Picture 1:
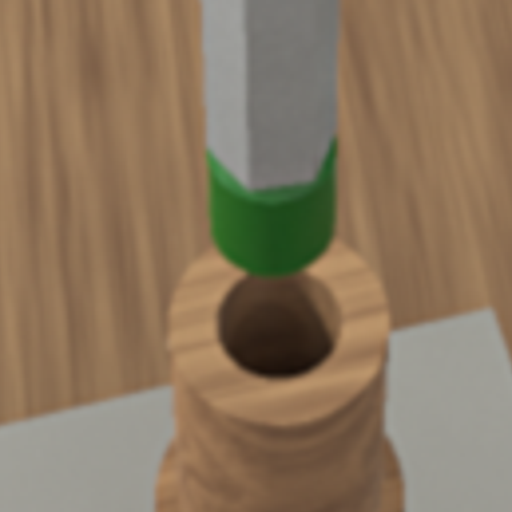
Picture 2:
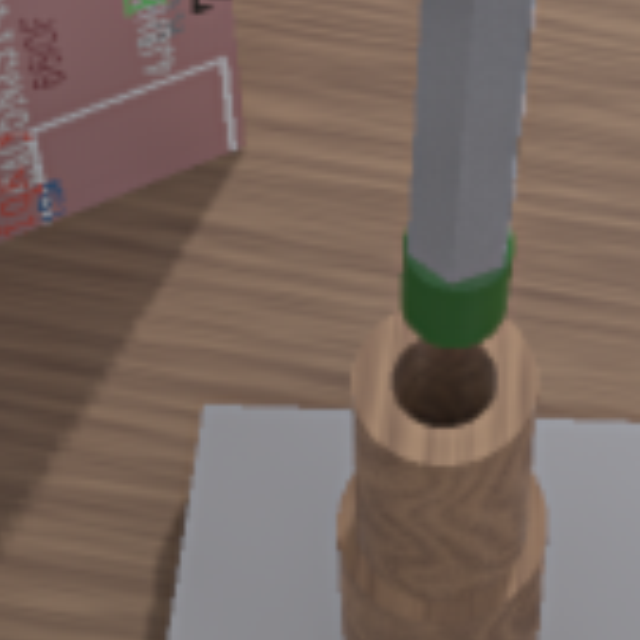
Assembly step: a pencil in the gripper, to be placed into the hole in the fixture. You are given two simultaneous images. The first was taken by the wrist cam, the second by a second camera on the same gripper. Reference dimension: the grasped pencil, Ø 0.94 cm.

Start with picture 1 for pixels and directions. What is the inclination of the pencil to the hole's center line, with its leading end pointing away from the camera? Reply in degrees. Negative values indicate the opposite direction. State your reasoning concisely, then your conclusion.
If it were straight, the pencil would be seen about 32° from end-on
It's seen about 34° from end-on
Its rear end leans 34 - 32 = 2° further from the camera, so its leading end points nearer to the camera
Answer: -2
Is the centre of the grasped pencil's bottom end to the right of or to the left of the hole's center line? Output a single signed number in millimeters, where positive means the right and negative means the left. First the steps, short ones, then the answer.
Leading end at (273, 230), hole at (279, 322)
Gap along the axis ≈ 12.2 mm
Pushed straight in, it lands at (273, 315)
Its miss has a component of 5.2 px to the left
Scale that way ≈ 12.93 px/mm
Offset = 5.2 / 12.93 = 0.4 mm
Answer: -0.4
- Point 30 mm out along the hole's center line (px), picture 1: (277, 98)
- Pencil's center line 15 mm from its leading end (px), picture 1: (271, 108)
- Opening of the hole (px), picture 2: (444, 380)
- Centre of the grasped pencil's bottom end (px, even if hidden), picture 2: (453, 307)
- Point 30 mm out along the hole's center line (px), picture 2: (447, 194)
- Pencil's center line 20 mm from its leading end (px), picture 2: (464, 179)
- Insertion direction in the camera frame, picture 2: [-0.06, 0.70, 0.71]
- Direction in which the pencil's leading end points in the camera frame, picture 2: [-0.09, 0.69, 0.71]
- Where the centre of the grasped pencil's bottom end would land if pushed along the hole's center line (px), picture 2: (452, 378)
